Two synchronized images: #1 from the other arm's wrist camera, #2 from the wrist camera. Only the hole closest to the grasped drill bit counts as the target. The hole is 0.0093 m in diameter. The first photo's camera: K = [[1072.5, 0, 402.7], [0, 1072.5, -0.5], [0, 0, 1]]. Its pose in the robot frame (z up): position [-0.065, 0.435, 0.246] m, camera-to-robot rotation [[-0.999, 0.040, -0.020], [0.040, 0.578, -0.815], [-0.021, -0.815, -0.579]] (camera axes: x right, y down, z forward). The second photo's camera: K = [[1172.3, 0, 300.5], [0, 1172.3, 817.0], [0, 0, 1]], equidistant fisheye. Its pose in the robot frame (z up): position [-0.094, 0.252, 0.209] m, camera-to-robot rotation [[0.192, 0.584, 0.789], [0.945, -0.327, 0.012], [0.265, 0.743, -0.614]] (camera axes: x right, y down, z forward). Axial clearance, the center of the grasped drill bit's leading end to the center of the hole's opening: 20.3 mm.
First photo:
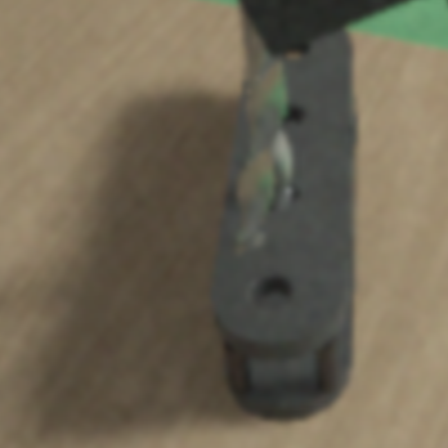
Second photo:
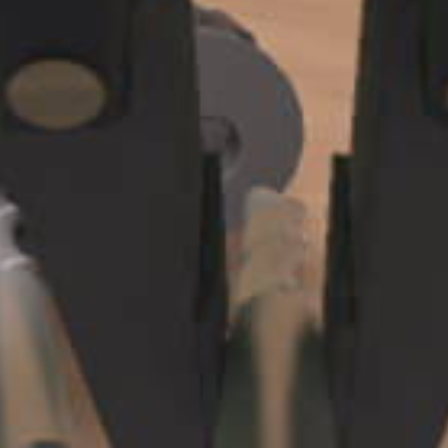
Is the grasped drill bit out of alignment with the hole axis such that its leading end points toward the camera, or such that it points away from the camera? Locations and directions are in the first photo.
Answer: Toward
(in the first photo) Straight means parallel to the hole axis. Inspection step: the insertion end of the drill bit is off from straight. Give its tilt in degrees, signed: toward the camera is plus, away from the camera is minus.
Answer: 10°
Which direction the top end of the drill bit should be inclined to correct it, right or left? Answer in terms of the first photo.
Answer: It should be inclined to the left.
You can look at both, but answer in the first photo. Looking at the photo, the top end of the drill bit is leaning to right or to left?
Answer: right
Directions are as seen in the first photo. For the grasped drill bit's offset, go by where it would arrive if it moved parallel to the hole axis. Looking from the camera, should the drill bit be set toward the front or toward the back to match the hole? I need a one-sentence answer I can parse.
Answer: It should be set toward the back.
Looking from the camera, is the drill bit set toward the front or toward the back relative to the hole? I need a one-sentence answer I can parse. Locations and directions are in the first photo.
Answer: It is set toward the front.
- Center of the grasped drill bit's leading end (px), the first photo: x=247, y=244
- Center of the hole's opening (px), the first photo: x=270, y=291
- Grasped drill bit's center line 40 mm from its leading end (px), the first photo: x=268, y=80
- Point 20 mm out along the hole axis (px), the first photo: x=261, y=231
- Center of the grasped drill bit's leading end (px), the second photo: x=275, y=206
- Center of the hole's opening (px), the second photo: x=207, y=151
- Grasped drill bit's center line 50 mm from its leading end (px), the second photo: x=275, y=325
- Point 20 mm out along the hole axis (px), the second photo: x=240, y=196
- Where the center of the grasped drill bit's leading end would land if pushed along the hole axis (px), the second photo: x=239, y=159
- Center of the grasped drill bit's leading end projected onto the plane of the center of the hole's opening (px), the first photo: x=257, y=306
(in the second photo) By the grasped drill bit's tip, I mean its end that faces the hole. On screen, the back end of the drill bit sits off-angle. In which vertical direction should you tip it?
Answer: Down
